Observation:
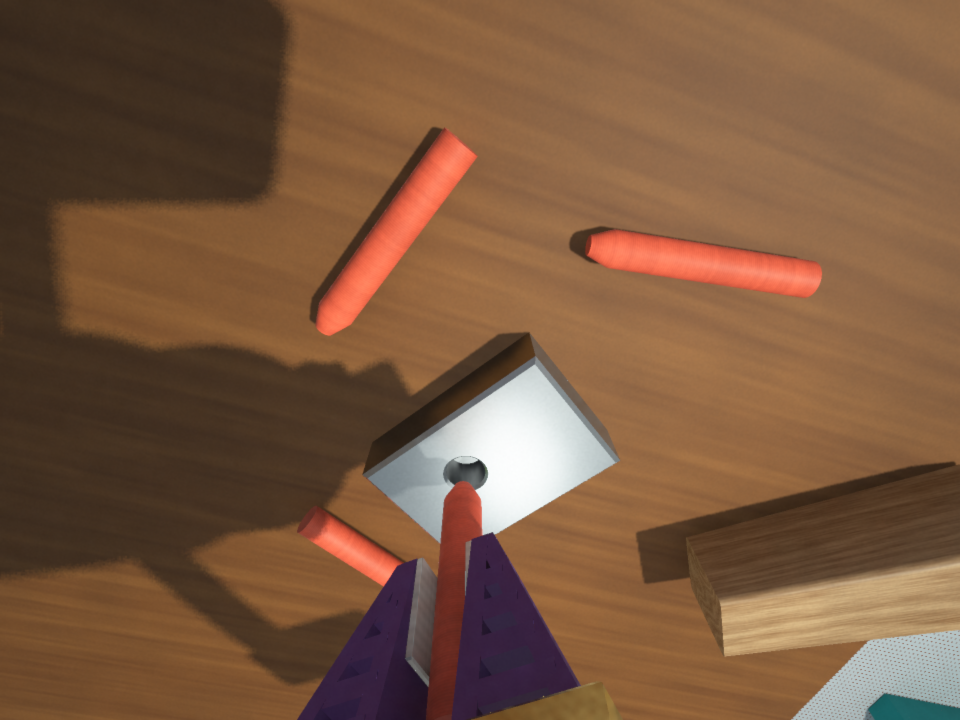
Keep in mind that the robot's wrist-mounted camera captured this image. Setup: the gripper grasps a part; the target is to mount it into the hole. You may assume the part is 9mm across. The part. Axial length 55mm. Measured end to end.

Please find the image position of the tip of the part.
(463, 488)
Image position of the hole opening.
(465, 474)
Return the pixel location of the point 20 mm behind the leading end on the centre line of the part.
(461, 550)
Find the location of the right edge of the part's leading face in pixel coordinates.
(472, 489)
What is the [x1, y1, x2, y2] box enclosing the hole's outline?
[446, 458, 485, 489]
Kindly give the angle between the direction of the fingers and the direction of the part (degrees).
2
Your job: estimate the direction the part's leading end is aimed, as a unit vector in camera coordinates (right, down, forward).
[-0.02, -0.40, 0.92]
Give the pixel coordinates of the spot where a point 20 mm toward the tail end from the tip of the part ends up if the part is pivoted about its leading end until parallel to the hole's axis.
(461, 552)
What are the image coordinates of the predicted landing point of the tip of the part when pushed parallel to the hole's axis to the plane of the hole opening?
(463, 469)
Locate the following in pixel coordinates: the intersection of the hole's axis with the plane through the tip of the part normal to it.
(465, 493)
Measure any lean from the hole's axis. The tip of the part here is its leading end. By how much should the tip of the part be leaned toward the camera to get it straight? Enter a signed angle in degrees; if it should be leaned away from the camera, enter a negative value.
2°
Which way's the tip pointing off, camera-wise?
Away from the camera.
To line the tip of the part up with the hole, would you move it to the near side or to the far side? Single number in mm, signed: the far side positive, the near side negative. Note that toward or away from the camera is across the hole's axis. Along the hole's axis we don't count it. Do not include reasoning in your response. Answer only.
1.4
